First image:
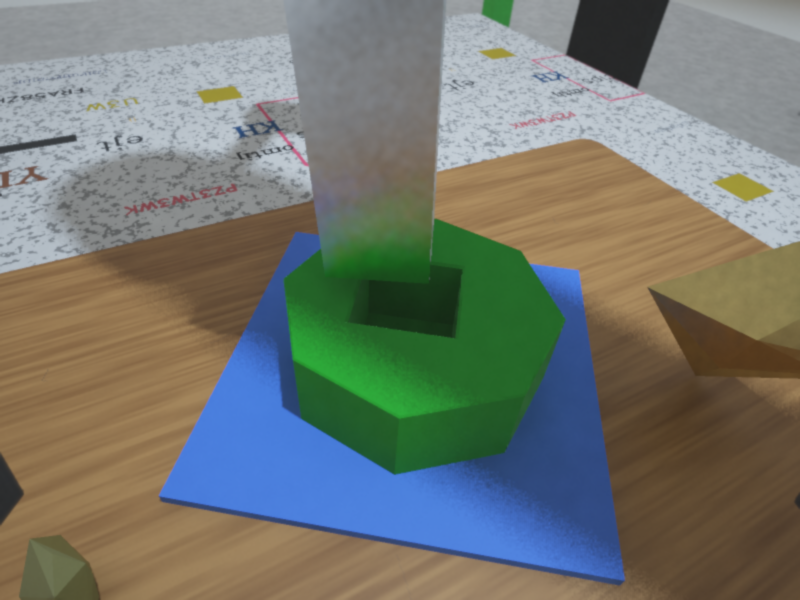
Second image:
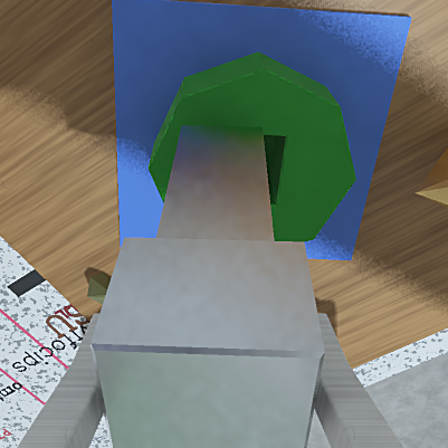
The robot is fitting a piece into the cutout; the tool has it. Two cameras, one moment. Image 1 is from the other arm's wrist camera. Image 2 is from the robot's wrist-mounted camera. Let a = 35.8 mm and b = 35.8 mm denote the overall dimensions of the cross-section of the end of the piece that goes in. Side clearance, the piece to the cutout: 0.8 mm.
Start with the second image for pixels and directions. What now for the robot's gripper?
Swing the piece's back end 3° to the right and 3° nearer to the camera, pivoting on its tip. Roll it 4° clockwise, as seen from its back end. Shift the piece 10 mm to the right and 11 mm further from the camera. Then slide it straight in.
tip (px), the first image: x=382, y=246
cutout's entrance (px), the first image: x=409, y=292
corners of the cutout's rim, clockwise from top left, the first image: x=369, y=254, x=463, y=267, x=455, y=336, x=347, y=320
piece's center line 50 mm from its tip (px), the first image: x=378, y=117
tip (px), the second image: x=221, y=162
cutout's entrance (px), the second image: x=243, y=170
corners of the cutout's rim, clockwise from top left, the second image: x=207, y=132, x=286, y=137, x=276, y=205, x=203, y=201
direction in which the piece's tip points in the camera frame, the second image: [0.05, -0.55, 0.83]
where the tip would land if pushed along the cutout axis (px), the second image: x=220, y=151
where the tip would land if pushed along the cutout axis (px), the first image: x=382, y=271
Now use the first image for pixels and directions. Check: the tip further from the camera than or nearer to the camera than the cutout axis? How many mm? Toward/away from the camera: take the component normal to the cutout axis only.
further, 11 mm
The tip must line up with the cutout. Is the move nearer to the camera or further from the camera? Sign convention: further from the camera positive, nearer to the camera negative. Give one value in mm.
-11
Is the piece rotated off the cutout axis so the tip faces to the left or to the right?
right
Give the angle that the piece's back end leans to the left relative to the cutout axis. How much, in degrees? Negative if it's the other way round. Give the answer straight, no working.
3
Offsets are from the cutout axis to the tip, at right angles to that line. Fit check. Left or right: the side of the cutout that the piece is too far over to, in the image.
Left
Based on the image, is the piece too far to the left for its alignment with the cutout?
Yes
